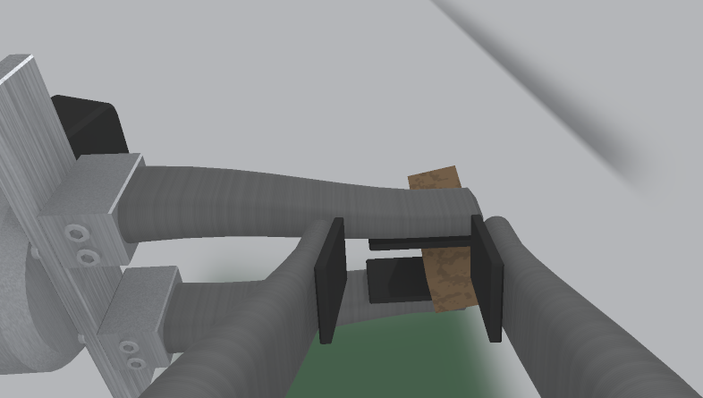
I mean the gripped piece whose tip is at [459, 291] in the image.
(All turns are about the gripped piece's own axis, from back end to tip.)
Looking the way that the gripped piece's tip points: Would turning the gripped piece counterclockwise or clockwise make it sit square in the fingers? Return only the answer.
counterclockwise
